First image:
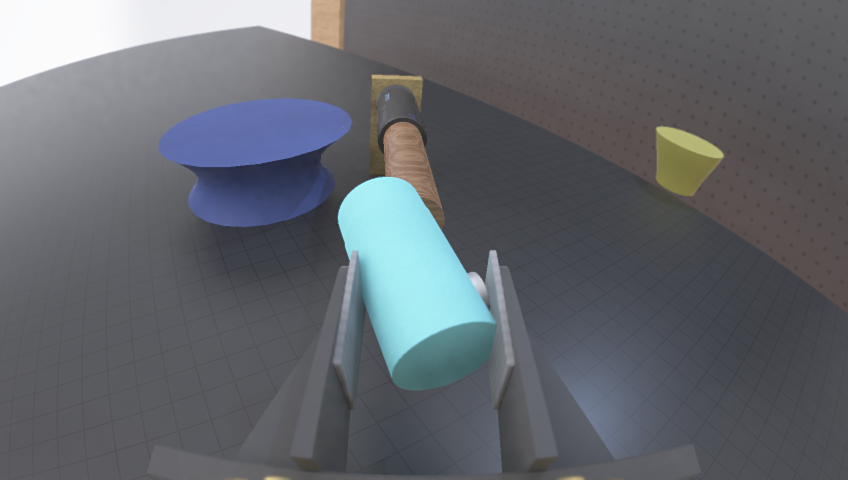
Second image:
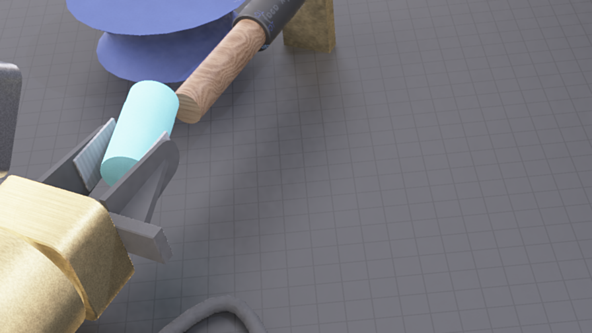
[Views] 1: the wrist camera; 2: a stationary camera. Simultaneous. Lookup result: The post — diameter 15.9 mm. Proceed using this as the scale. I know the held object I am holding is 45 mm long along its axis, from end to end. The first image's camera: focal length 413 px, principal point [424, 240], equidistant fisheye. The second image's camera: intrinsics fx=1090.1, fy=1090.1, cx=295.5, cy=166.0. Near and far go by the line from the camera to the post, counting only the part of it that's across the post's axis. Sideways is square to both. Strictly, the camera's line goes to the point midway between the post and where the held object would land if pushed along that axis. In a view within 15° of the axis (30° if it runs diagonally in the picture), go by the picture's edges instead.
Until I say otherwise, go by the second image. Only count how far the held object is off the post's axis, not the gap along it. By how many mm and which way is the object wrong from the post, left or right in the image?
12.6 mm left
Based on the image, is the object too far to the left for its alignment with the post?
Yes
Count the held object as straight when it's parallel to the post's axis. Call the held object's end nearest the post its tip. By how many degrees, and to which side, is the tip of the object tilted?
16° to the left
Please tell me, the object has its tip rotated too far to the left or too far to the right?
Too far to the left.
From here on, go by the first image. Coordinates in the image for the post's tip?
[416, 221]
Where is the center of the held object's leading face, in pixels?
[379, 212]
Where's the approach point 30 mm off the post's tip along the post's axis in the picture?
[429, 293]
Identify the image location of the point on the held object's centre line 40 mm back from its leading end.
[437, 336]
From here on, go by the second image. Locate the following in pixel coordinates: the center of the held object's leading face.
[154, 99]
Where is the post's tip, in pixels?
[185, 108]
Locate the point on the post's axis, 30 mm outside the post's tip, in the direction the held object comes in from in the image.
[150, 148]
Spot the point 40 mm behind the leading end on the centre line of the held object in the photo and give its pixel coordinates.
[130, 165]
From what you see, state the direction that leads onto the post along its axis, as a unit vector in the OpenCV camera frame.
[0.42, -0.59, 0.69]
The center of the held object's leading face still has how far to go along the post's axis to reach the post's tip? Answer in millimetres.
6.3 mm
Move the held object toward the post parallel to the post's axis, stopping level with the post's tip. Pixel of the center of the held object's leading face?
[161, 91]
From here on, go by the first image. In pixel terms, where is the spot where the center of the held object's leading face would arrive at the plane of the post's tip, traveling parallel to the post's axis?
[379, 200]
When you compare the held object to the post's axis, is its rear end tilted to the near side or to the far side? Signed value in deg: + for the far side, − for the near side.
10
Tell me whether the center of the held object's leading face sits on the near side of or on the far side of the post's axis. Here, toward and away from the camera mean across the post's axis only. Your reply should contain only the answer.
near side
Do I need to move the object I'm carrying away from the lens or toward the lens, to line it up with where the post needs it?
I need to move it away from the lens.
